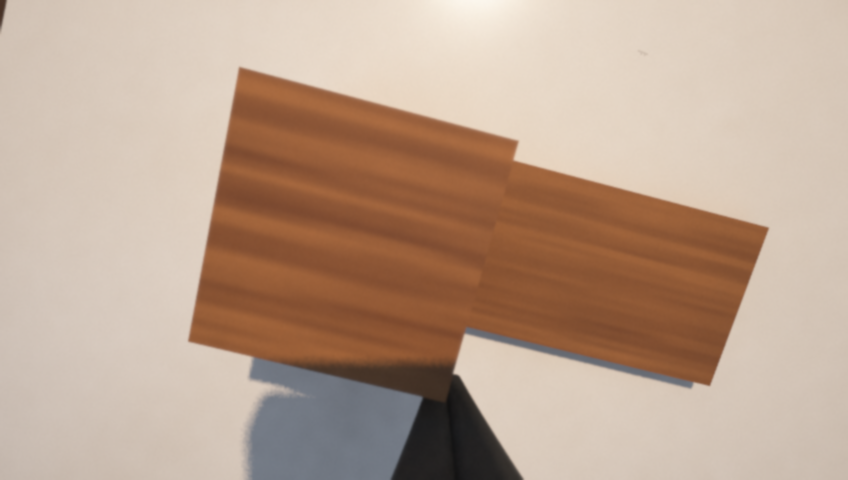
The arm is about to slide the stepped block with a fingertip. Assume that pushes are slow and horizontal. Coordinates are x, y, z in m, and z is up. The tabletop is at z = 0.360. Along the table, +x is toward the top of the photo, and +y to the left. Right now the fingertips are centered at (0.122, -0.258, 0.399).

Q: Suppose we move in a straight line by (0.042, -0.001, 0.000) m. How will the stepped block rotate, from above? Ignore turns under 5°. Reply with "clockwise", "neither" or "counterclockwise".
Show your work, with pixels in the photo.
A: The push goes from (444, 395) to (448, 253).
In the photo, it goes mostly up.
The center of mass is at (421, 236). Projected to the push's height, it's at (421, 242).
The push's line passes right of the center of mass.
Pushing up, right of the center of mass, turns it counterclockwise.
Answer: counterclockwise
